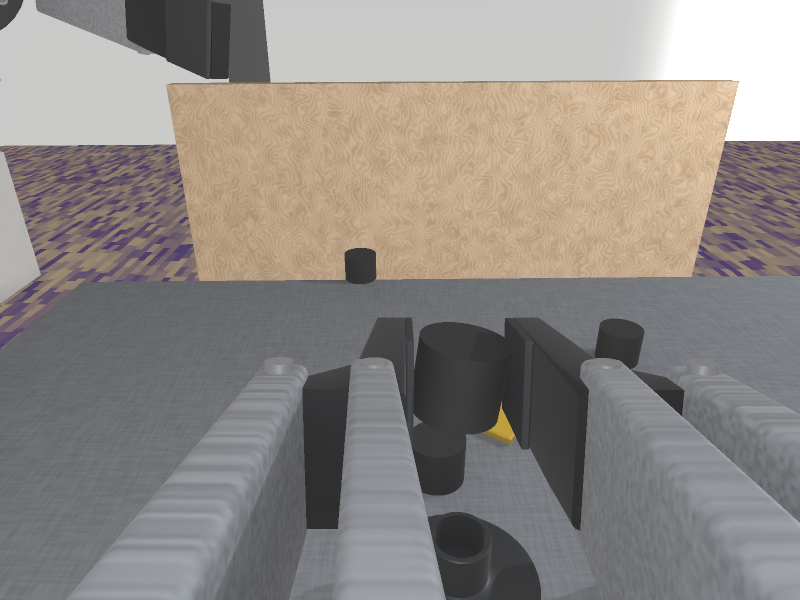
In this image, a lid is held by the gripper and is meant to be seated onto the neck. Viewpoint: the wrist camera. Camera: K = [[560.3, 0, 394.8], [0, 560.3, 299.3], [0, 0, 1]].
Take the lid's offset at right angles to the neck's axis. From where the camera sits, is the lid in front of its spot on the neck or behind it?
behind
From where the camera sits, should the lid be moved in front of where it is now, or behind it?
in front
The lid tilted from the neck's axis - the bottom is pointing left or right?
left
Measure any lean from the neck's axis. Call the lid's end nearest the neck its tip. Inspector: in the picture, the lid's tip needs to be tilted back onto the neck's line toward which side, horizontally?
Right
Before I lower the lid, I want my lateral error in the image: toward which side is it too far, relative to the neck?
The left.
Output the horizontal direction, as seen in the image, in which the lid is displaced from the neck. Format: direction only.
left
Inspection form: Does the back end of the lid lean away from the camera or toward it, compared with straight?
The back end leans 7° away from the camera.
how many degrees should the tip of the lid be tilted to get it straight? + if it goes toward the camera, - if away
-7°
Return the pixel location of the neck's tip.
(459, 535)
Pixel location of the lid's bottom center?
(453, 409)
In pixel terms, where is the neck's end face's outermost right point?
(492, 539)
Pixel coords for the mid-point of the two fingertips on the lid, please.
(457, 363)
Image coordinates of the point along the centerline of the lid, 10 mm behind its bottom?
(459, 373)
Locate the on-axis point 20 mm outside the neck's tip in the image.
(463, 479)
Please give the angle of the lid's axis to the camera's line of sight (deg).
61
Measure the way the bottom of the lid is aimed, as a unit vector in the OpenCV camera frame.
[-0.13, 0.93, 0.33]
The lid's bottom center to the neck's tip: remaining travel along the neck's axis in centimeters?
3.92 cm
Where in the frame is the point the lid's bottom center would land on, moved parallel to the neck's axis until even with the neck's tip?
(447, 525)
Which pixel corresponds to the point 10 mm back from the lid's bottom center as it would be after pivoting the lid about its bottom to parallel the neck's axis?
(454, 375)
